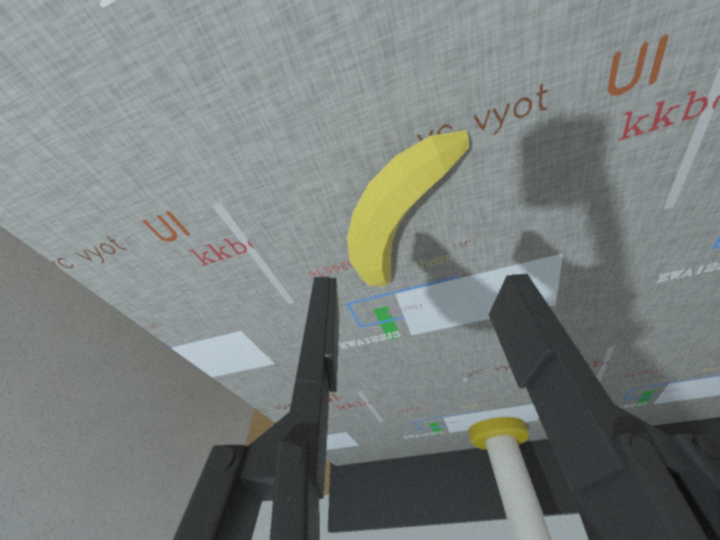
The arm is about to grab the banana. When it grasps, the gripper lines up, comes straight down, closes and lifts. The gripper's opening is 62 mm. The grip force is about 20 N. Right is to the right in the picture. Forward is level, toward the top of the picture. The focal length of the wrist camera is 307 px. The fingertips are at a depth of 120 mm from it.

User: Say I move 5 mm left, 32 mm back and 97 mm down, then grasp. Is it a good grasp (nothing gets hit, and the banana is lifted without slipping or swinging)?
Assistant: Yes.

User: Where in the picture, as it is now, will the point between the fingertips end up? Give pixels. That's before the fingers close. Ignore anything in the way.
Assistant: [382, 223]
